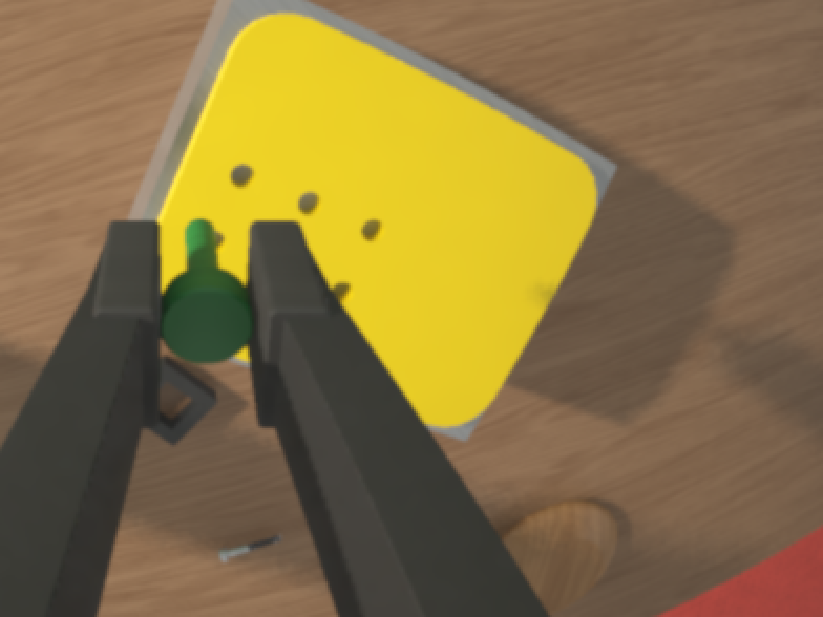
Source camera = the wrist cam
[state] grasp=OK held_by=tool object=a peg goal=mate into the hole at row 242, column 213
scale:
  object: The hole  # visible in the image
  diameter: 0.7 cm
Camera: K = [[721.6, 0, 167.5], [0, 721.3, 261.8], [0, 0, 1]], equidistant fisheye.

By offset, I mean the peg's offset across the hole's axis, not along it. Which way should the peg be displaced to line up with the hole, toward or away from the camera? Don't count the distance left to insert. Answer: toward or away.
away
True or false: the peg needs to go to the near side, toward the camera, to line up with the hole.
False
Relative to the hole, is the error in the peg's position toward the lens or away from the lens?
Toward the lens
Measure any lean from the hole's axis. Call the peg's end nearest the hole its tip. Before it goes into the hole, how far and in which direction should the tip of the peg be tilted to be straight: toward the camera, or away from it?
10° away from the camera
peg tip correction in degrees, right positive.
-2
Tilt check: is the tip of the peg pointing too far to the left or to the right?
right
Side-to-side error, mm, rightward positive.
-3 mm
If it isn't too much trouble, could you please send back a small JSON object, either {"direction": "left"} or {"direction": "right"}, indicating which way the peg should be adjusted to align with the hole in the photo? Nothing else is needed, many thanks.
{"direction": "right"}
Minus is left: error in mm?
-3 mm
